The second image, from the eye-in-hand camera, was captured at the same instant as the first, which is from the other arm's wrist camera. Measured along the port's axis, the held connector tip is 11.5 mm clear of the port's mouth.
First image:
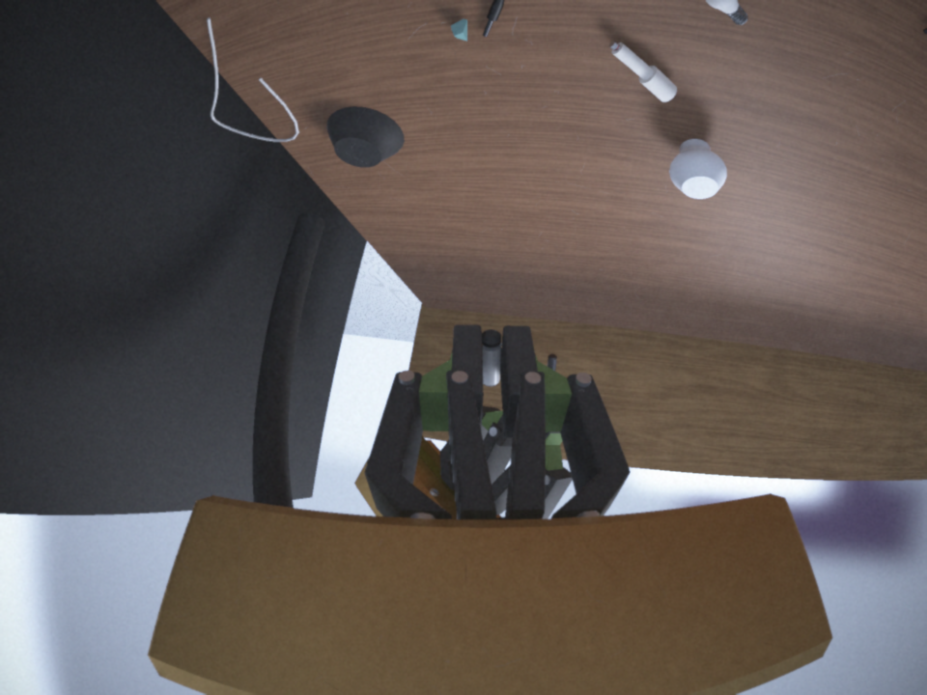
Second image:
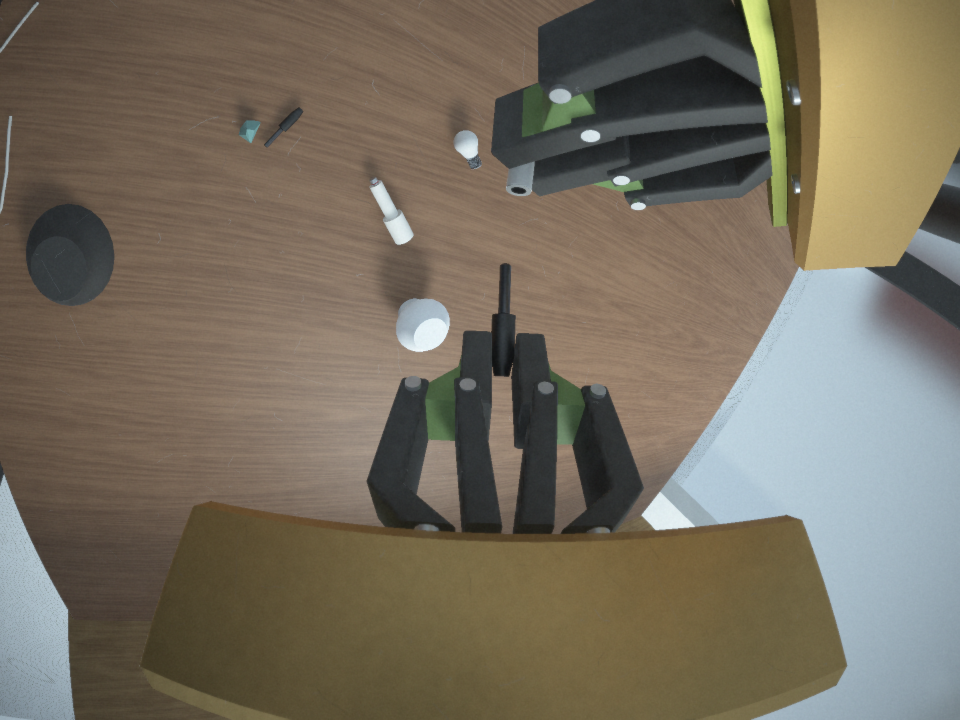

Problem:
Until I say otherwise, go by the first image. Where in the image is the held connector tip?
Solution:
(552, 356)

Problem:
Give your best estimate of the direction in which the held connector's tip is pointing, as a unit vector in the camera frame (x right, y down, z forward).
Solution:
[-0.07, -0.74, -0.67]

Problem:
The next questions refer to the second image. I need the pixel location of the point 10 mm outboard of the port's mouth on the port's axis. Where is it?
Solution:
(514, 223)

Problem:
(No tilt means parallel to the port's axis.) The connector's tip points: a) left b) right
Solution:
a

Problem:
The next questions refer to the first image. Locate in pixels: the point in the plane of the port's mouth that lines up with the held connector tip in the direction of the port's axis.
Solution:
(556, 337)

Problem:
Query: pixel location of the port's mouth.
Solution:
(490, 378)

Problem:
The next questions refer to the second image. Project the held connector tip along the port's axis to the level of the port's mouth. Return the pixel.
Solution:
(509, 233)

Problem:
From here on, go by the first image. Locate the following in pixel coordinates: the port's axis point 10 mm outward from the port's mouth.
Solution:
(489, 395)

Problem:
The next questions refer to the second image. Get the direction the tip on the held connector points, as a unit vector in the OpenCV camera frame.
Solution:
[0.04, -1.00, 0.08]

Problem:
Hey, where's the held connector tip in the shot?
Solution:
(505, 264)

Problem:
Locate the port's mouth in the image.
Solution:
(518, 190)

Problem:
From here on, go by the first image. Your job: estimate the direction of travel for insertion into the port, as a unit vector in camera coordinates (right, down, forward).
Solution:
[-0.03, -0.68, -0.73]

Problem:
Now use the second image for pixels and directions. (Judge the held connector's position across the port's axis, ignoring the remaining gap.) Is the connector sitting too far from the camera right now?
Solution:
Yes

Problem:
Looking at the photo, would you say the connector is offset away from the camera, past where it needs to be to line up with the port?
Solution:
Yes

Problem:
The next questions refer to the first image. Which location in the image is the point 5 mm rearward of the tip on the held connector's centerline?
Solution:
(551, 364)

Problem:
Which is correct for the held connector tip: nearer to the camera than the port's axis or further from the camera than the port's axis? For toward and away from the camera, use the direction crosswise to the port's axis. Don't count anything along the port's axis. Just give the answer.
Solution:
Further
